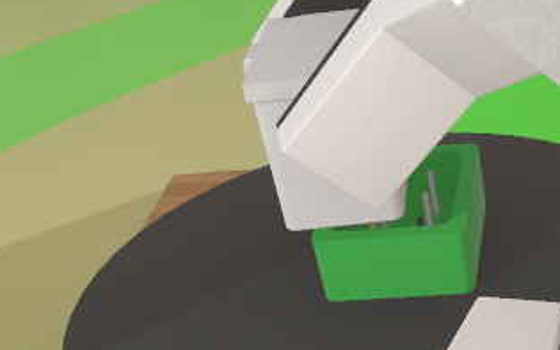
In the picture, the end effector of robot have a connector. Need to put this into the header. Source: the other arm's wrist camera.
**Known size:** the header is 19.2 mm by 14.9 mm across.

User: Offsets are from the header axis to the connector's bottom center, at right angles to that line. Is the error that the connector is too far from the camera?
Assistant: Yes

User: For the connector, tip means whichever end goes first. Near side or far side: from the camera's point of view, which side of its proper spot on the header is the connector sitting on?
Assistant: Far side

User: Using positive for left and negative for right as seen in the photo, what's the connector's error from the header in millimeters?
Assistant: +6.0 mm

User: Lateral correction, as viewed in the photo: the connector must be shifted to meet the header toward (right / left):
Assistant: Right

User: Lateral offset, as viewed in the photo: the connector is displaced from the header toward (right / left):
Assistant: Left

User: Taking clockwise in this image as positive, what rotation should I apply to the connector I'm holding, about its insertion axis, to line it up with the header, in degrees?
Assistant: +5°

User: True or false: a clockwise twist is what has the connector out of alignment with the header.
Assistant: False

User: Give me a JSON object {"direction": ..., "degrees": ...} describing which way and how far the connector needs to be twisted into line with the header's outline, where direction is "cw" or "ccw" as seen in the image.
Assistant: {"direction": "cw", "degrees": 5}

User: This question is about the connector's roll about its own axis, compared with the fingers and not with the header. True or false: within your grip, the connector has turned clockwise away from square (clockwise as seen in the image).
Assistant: True
